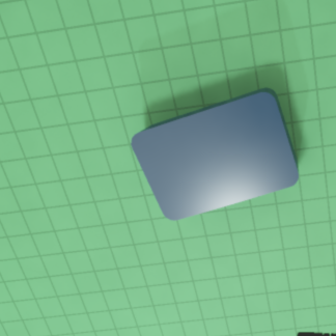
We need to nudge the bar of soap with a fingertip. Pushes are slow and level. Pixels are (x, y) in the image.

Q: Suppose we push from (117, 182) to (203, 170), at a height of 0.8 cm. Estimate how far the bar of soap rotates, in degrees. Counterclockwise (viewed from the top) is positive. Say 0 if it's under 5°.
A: 12
